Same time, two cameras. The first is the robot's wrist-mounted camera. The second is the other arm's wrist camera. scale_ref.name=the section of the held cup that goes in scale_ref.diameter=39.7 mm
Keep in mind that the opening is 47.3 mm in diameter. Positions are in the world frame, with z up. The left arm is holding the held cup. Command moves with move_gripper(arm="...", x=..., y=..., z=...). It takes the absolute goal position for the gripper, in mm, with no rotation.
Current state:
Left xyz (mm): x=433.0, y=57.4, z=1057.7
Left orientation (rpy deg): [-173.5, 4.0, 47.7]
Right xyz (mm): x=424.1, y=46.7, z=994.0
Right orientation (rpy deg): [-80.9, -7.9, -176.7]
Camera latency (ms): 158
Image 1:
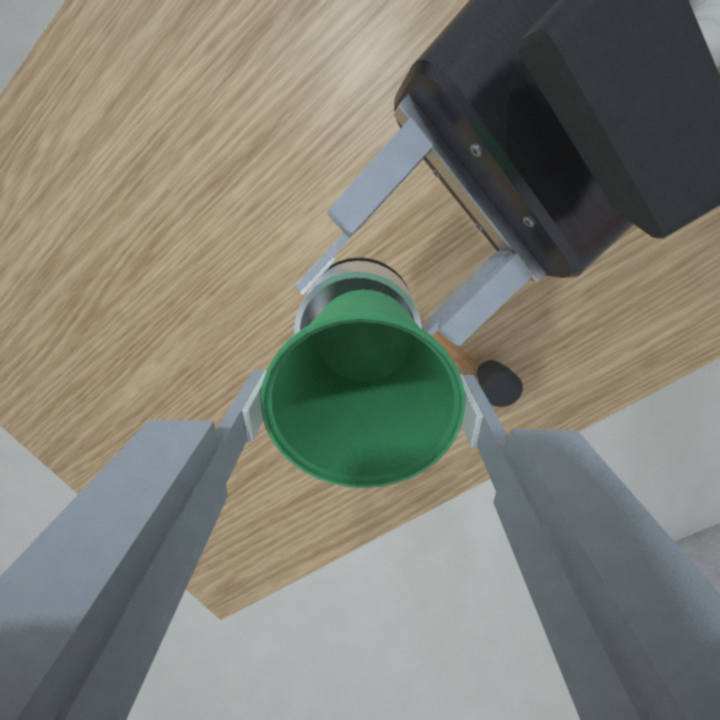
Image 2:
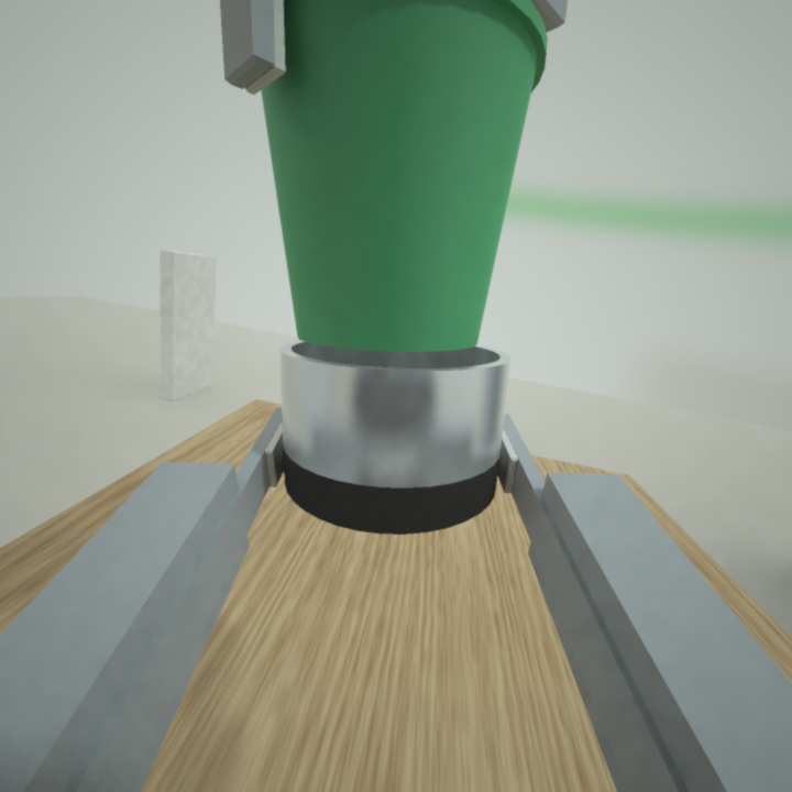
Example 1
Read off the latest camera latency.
158 ms
